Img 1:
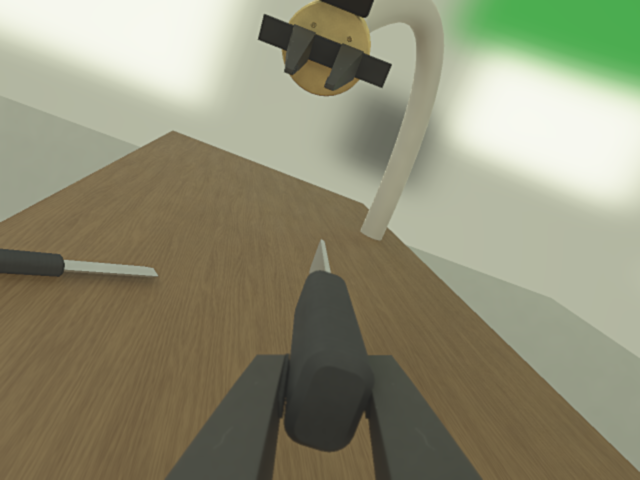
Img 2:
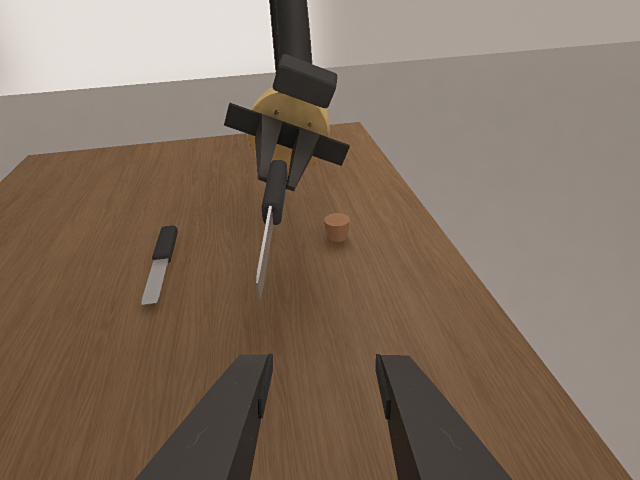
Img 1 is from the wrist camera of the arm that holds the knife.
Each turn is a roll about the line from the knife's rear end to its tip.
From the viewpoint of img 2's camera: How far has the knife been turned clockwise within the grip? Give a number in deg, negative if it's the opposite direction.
-20
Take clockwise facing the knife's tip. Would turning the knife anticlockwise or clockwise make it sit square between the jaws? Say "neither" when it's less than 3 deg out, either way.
Clockwise
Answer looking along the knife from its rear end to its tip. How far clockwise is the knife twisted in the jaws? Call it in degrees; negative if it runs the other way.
20
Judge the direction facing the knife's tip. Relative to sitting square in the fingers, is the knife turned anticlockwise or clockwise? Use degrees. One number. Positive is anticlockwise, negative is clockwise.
20
